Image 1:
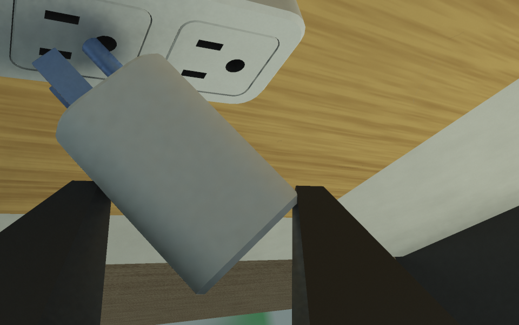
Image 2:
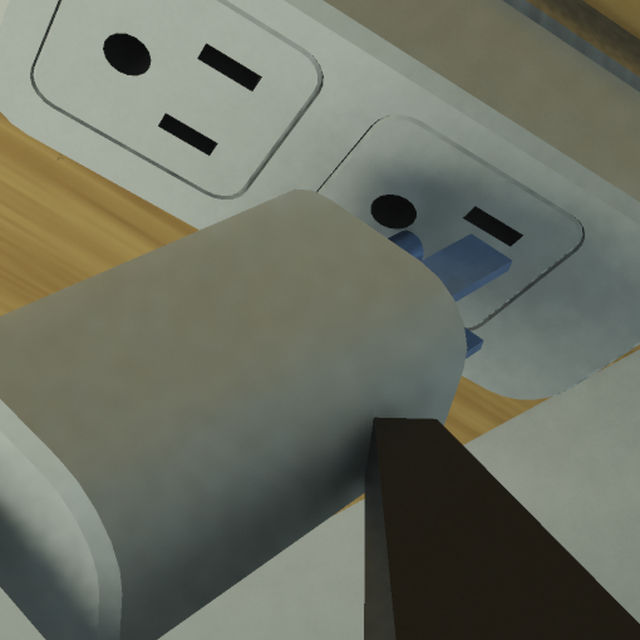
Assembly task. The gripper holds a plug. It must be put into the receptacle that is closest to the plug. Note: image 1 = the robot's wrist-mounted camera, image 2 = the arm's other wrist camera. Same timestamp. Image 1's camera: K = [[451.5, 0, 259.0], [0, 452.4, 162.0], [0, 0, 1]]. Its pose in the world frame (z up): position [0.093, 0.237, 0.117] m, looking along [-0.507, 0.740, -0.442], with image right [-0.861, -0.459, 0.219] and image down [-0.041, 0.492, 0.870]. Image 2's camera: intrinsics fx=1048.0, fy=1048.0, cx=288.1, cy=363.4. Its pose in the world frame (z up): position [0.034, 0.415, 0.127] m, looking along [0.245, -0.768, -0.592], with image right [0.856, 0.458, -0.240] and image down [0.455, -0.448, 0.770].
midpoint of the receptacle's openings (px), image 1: [80, 40]
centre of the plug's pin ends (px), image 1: [69, 57]
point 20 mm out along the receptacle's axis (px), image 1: [84, 104]
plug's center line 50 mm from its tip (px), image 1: [207, 203]
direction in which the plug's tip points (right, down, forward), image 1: [-0.70, -0.71, 0.12]
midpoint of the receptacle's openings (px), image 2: [431, 234]
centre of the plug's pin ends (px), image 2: [446, 270]
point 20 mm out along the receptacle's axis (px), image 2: [404, 352]
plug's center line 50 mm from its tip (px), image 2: [130, 447]
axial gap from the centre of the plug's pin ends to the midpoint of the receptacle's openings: 5.4 mm
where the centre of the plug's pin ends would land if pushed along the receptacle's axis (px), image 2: [452, 240]
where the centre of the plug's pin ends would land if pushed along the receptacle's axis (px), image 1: [68, 40]
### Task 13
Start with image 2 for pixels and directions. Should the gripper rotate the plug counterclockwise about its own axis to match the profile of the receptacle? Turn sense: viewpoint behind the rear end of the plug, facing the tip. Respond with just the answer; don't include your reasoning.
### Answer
no
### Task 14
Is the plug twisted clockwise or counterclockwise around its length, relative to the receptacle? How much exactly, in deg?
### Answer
counterclockwise, 26°
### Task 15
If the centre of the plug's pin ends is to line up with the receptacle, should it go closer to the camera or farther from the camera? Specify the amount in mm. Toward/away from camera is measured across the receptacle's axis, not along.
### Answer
closer, 0.3 mm
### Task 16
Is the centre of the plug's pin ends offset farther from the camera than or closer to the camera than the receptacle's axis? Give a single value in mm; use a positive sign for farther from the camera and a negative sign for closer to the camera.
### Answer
0.3
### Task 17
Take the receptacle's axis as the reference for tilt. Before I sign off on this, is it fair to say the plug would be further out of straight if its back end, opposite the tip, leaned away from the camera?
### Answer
No
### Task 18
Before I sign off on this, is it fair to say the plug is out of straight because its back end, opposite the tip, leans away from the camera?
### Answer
No
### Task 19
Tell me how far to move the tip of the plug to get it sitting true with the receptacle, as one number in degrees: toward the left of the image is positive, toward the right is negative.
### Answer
32°
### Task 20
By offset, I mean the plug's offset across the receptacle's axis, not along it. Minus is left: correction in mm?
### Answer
-2.9 mm
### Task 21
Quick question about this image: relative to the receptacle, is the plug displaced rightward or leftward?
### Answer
It's displaced rightward.
